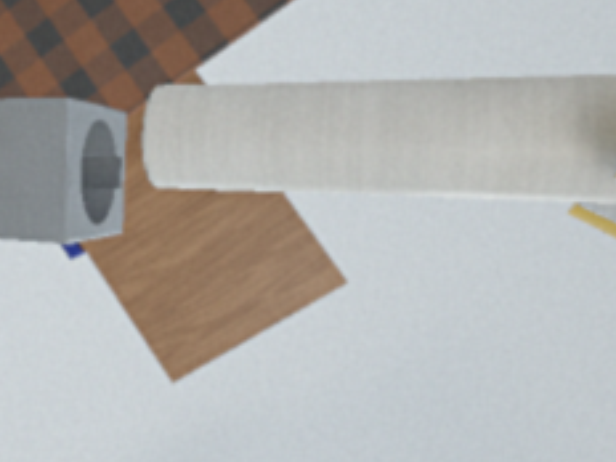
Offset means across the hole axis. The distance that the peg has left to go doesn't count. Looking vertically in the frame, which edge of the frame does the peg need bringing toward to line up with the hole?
The bottom edge

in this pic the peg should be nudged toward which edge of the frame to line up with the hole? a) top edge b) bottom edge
b

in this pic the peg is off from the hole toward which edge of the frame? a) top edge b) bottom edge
a
